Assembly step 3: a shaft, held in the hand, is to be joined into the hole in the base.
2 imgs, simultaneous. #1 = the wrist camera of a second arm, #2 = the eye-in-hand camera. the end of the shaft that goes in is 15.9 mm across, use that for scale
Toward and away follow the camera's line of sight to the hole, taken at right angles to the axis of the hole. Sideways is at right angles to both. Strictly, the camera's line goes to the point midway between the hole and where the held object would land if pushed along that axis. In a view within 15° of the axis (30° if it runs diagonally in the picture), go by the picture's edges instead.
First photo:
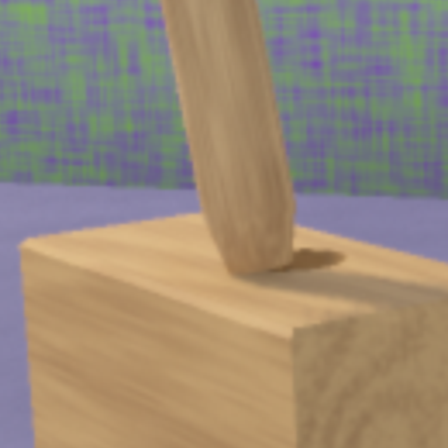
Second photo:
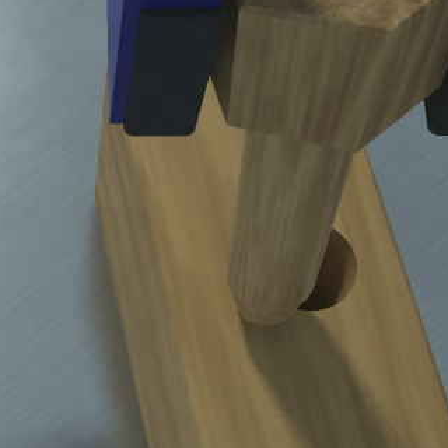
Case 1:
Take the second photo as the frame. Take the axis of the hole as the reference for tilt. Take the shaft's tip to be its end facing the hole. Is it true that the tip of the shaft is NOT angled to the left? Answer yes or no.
yes
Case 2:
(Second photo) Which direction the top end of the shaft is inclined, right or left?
It is inclined to the left.
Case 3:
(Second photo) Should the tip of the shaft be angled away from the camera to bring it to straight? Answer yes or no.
yes
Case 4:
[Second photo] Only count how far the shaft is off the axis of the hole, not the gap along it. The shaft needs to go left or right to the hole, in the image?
Right
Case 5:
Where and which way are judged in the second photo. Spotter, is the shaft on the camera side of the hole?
Yes
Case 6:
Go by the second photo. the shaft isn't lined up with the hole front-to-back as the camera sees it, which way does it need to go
back, away from the camera
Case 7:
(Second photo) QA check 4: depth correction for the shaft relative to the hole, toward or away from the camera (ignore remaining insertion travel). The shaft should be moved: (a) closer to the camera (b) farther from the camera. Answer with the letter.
b
